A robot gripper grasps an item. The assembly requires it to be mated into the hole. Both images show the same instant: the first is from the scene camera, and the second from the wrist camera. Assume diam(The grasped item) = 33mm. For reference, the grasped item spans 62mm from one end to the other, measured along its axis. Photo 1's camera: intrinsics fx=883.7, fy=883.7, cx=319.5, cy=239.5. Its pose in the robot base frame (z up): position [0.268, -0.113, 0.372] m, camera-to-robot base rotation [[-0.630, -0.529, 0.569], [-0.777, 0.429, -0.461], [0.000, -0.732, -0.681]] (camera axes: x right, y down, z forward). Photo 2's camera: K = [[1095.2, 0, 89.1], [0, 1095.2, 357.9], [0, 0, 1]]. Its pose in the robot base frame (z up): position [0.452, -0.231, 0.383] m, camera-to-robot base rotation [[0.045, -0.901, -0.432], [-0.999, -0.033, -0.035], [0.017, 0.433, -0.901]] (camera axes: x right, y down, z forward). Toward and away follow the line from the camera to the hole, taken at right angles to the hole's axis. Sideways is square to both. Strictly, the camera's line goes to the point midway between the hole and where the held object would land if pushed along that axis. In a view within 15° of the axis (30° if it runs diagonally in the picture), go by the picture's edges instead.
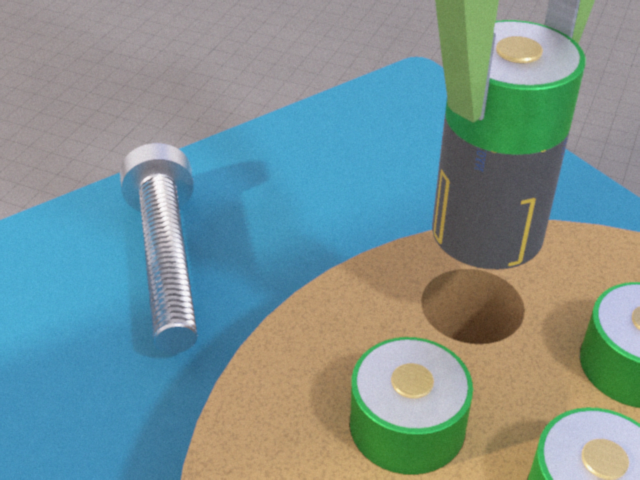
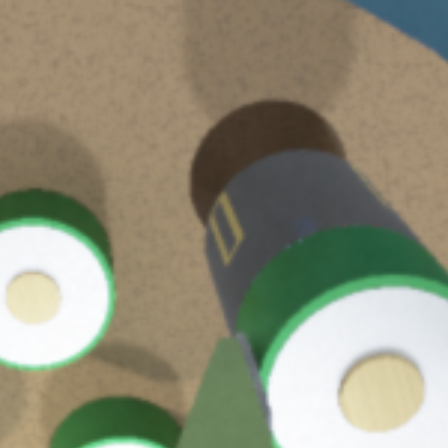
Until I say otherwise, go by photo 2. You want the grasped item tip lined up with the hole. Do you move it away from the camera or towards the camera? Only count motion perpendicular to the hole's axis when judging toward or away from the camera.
Towards
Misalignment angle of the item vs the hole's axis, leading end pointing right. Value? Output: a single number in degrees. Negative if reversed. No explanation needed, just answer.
0
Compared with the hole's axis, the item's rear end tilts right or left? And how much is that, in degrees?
0 degrees
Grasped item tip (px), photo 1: (487, 231)
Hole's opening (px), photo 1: (472, 305)
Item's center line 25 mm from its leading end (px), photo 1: (499, 165)
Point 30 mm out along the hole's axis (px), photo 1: (484, 237)
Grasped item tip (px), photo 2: (294, 238)
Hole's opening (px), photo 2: (268, 179)
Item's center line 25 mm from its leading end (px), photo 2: (323, 289)
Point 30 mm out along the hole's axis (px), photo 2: (295, 225)
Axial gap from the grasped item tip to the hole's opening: 33 mm
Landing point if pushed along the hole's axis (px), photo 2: (264, 184)
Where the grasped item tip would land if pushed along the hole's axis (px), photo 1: (474, 308)
